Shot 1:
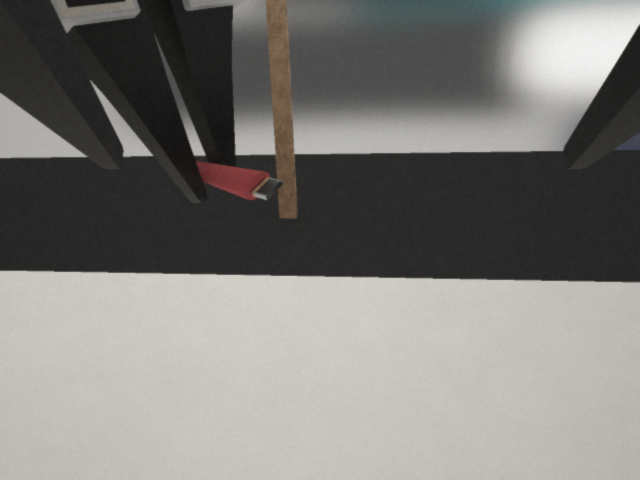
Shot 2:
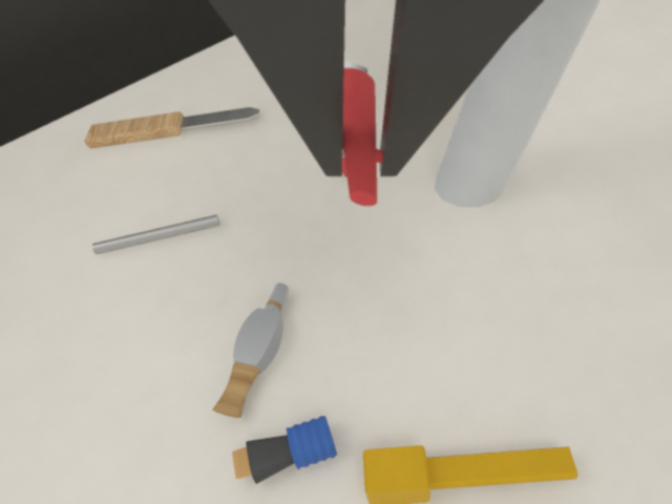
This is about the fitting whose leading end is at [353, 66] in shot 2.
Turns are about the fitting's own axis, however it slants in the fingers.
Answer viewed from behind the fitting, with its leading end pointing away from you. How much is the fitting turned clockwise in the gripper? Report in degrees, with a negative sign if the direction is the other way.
+21
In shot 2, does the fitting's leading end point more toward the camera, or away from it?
Away
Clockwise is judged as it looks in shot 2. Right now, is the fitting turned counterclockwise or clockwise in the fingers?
Clockwise
